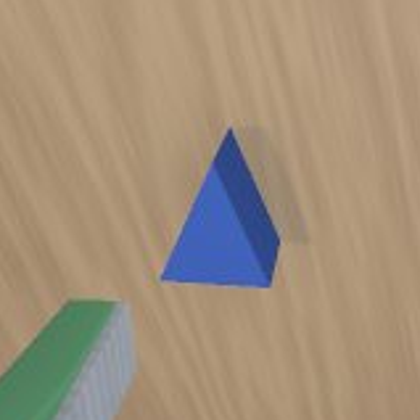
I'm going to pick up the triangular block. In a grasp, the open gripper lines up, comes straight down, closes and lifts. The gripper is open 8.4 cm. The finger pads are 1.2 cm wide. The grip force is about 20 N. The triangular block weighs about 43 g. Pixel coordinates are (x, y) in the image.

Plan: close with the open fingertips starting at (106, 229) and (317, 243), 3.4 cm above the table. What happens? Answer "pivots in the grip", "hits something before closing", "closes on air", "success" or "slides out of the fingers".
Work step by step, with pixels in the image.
Way in: clear.
The fingers overlap it by 0.6 cm from their tips.
Width at the pads: 3.3 cm
Once gripped, the pads press on it about 25° from head-on.
Weight: about 43 g
Center of mass: (222, 222), 0.1 cm horizontally from the middle of where it's gripped
The pads can hold that.
Answer: success
